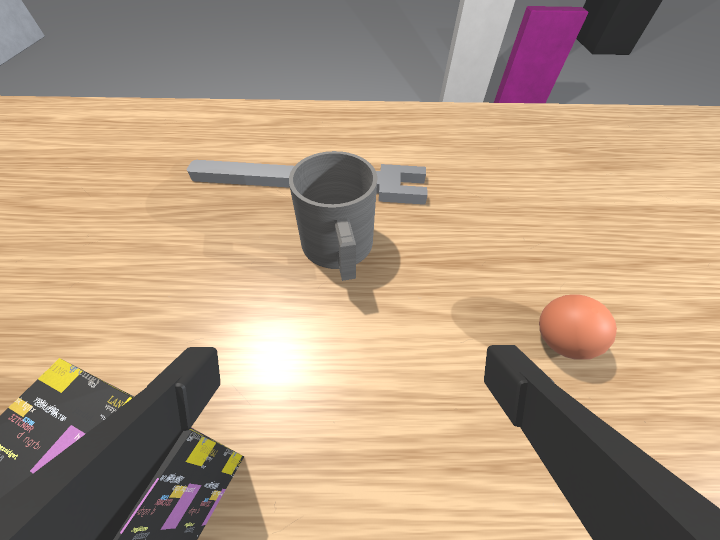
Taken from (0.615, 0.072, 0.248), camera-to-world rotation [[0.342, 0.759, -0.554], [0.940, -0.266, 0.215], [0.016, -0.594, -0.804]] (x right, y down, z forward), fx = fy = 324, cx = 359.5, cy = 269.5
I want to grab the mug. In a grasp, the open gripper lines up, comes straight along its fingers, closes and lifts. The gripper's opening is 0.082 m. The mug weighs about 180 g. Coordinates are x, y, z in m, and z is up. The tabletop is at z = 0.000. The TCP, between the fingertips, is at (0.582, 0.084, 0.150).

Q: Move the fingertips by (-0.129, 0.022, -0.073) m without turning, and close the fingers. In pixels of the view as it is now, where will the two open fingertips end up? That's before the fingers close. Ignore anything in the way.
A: (266, 227) and (379, 227)

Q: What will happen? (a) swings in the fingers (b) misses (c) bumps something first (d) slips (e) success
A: b

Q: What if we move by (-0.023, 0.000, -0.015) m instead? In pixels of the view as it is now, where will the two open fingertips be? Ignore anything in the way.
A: (226, 324) and (438, 323)

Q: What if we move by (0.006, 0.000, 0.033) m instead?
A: (171, 337) and (547, 334)

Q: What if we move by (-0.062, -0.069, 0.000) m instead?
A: (7, 273) and (233, 273)

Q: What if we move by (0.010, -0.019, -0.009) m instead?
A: (168, 429) and (441, 426)

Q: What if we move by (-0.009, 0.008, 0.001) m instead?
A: (242, 330) and (493, 329)

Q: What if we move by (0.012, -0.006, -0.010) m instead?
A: (212, 420) and (478, 417)

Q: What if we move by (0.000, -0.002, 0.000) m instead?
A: (212, 368) and (479, 366)
